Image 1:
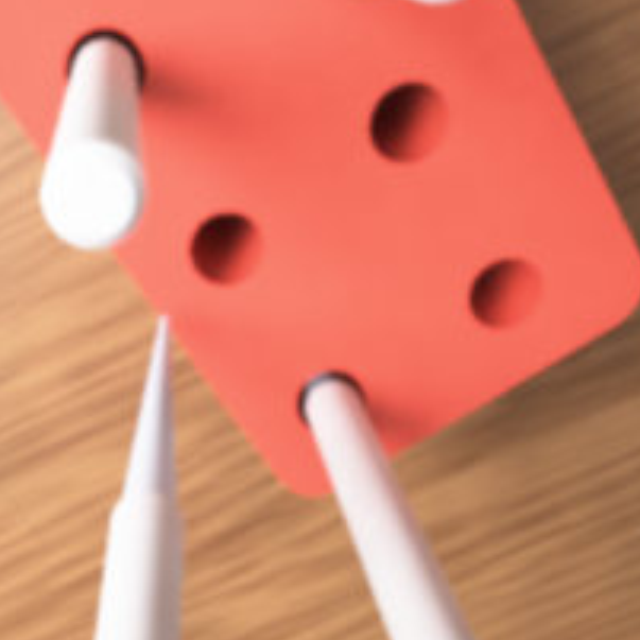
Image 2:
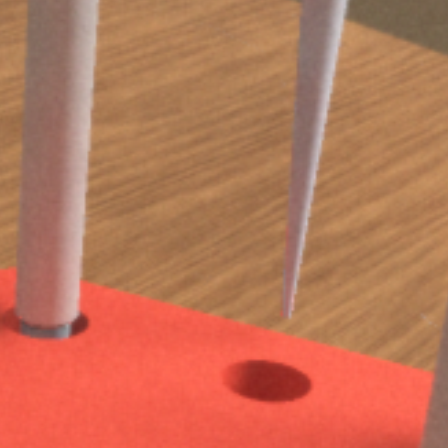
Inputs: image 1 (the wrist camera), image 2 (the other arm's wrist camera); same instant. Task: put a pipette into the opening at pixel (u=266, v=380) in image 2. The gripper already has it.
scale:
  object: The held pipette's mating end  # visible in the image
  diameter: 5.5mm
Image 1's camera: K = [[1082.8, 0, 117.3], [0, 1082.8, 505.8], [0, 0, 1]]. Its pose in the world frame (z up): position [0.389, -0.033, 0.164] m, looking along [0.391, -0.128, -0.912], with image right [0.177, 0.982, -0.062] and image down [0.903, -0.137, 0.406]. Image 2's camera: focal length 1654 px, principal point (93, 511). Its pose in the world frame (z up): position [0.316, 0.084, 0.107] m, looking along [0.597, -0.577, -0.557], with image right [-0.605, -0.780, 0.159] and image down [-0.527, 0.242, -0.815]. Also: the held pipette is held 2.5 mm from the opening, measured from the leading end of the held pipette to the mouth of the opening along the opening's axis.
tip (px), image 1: (165, 319)
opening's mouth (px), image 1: (226, 249)
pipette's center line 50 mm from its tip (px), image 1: (145, 564)
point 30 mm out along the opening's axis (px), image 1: (251, 330)
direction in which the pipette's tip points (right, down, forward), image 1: [0.07, -0.59, 0.80]
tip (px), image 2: (285, 316)
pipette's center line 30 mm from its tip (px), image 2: (319, 34)
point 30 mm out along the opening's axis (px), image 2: (303, 100)
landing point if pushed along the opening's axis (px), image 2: (282, 336)
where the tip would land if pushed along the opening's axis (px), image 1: (165, 312)
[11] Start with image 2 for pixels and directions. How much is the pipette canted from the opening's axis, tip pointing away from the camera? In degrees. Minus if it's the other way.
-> -8
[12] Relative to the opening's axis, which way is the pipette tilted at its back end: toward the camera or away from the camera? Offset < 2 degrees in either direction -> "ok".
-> away
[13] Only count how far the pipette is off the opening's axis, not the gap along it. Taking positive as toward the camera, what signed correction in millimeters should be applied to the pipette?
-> +11.3 mm
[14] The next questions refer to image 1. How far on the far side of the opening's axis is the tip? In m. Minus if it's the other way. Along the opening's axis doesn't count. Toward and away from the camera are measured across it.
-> 0.0064
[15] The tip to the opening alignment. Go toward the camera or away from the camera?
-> toward
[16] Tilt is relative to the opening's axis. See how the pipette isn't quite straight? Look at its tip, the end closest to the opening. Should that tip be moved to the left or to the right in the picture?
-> Left
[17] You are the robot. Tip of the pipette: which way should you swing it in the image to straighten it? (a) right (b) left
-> b
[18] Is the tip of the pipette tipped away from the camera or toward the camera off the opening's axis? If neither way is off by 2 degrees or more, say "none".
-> toward
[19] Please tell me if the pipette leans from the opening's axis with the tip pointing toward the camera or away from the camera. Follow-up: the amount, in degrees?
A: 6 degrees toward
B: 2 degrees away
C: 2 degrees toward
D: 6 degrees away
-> A
